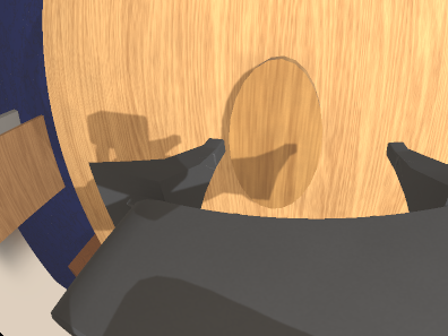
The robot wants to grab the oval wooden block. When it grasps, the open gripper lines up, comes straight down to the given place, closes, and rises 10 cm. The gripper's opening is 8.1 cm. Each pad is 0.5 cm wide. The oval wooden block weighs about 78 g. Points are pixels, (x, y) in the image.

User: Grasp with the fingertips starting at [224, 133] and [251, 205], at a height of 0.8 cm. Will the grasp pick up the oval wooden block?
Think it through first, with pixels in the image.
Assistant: Way in: clear.
The fingers overlap it by 0.8 cm from their tips.
They only catch its edge, so the first finger pushes it aside.
Answer: No.
